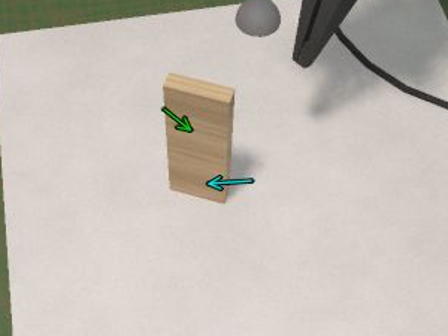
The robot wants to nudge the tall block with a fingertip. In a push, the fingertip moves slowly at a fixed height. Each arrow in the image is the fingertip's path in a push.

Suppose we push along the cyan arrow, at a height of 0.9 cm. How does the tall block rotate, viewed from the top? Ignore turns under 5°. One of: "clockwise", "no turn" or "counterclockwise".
clockwise
